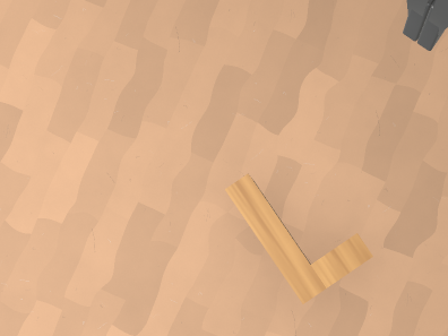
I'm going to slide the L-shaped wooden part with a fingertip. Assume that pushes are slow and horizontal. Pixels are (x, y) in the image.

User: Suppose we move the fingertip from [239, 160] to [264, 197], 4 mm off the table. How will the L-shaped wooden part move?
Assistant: It slides along with almost no turn.
